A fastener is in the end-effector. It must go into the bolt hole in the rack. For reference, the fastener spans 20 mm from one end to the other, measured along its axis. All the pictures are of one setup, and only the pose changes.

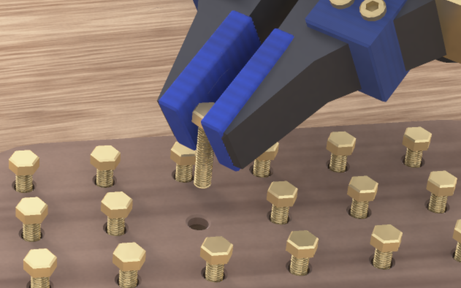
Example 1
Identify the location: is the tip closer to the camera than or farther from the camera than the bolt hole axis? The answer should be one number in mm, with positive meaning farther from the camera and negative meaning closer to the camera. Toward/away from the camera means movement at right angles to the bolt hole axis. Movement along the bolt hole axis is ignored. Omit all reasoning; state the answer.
0.3
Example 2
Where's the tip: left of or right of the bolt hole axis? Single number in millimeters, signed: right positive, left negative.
0.2
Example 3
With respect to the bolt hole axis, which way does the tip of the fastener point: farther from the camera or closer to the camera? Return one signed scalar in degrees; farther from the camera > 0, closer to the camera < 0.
1

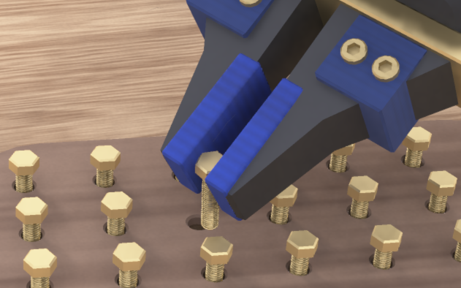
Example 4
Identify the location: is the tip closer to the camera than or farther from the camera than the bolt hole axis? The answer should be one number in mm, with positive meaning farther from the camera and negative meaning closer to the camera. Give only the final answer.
-8.3
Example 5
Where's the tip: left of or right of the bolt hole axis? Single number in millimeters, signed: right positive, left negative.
2.6
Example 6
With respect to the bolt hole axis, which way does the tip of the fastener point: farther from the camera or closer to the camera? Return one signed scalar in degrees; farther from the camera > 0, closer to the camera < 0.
11

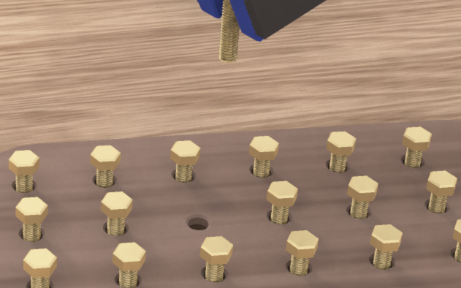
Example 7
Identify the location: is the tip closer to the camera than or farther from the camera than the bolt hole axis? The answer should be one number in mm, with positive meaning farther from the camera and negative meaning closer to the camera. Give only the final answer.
1.1
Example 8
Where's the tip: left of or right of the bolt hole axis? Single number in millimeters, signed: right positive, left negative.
3.4
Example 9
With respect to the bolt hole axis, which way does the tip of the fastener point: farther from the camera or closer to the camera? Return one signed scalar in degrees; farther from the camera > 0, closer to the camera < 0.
-1

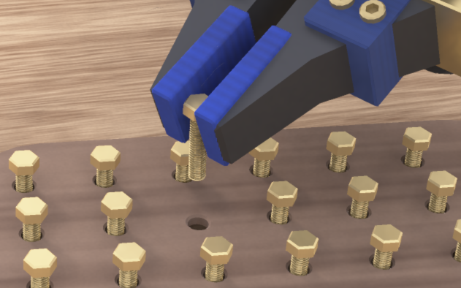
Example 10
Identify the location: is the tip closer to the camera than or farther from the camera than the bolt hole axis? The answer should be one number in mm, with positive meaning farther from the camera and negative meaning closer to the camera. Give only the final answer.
-0.6
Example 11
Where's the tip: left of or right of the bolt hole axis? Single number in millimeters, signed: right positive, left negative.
-1.2
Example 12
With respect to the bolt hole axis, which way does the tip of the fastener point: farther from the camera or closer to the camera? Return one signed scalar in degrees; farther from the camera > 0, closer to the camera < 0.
1

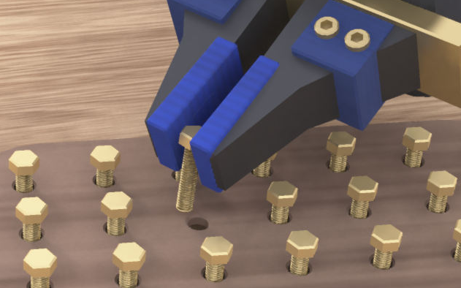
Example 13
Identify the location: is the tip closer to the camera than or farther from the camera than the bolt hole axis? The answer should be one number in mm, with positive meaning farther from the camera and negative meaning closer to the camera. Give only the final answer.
2.4
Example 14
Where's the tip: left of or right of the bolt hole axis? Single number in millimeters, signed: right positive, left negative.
-3.5
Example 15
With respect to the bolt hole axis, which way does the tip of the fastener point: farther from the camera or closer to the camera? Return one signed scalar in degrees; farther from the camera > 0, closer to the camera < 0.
-6

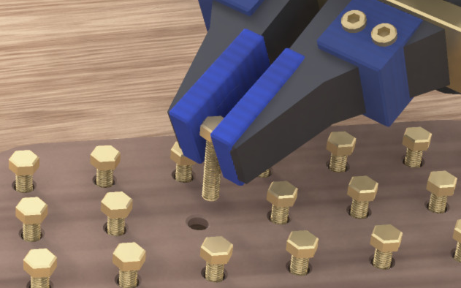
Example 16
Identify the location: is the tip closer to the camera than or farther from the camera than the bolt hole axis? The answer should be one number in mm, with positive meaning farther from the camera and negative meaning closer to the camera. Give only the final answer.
2.7
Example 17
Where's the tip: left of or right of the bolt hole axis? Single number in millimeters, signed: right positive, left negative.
2.3
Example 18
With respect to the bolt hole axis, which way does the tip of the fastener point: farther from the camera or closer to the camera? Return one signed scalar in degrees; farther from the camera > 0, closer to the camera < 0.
0

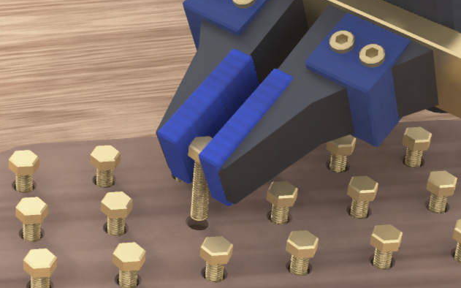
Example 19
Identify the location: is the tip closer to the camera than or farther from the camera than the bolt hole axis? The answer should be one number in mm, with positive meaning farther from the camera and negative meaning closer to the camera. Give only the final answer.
0.0
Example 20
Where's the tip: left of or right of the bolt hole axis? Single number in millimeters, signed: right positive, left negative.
0.0
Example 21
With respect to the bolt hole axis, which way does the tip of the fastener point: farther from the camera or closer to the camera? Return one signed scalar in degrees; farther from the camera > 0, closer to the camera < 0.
0
